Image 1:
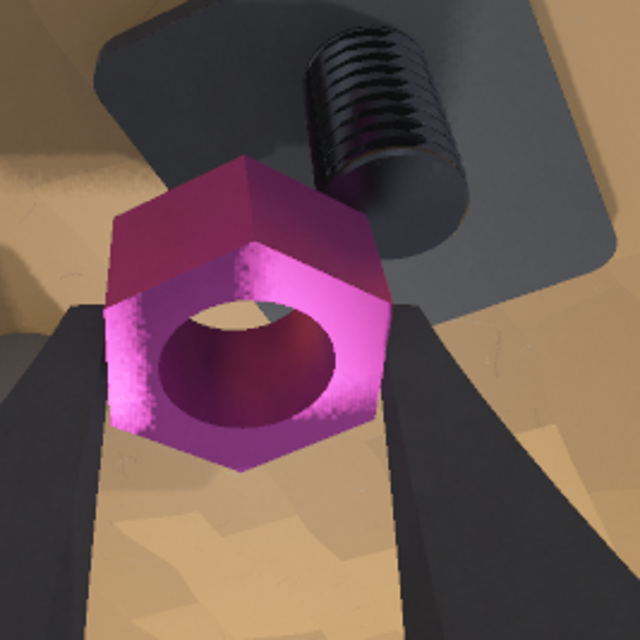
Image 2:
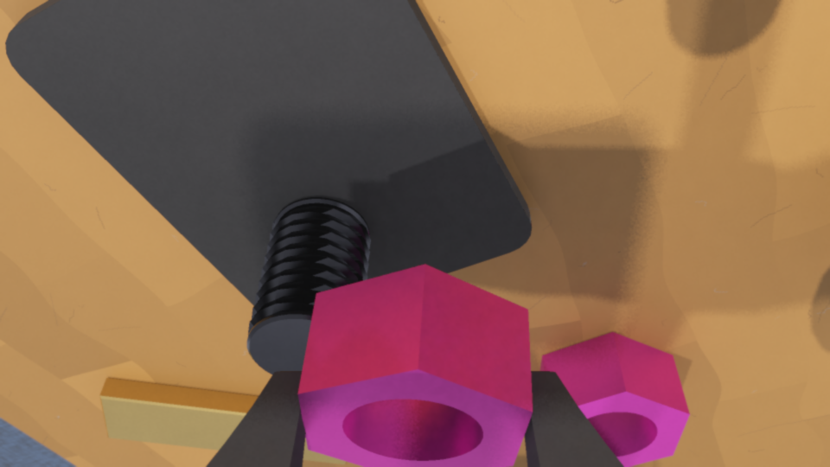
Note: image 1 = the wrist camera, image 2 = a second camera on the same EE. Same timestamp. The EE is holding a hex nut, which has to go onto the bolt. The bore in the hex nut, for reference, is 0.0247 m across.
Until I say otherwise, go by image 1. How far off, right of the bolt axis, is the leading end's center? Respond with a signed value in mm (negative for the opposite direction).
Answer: -25.3
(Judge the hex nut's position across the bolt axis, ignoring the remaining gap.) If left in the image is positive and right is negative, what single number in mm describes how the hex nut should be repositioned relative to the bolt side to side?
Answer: -25.3 mm
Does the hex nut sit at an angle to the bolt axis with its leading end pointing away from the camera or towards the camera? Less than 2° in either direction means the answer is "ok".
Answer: away
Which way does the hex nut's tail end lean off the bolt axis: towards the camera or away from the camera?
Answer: towards
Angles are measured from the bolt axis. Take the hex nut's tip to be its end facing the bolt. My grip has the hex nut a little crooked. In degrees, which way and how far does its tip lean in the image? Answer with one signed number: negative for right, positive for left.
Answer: 3°
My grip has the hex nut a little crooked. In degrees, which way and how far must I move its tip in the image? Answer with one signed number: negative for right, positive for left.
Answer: -3°
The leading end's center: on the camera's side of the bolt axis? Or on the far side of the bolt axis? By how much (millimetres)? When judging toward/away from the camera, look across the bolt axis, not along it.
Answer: far side, 7.1 mm
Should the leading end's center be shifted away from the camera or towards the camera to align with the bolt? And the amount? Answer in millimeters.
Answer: towards, 7.1 mm
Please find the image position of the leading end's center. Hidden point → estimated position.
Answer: (238, 271)
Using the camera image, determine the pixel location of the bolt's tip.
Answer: (395, 209)
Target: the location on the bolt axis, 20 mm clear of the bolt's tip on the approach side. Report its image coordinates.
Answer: (417, 309)
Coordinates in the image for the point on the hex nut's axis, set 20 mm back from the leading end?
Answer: (247, 365)
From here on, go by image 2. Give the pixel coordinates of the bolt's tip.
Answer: (302, 352)
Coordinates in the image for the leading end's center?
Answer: (419, 332)
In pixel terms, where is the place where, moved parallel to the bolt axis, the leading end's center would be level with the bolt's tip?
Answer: (419, 322)
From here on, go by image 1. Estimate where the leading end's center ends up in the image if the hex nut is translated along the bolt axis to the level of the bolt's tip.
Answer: (238, 260)
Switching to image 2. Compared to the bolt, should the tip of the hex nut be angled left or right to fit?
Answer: Left.
